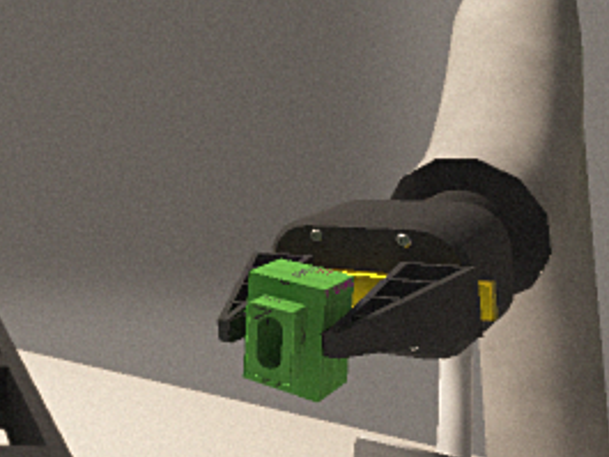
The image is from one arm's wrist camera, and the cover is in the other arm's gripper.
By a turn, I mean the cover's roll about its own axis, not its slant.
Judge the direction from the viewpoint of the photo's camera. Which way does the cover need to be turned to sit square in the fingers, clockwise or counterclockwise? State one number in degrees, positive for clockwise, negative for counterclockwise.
-9
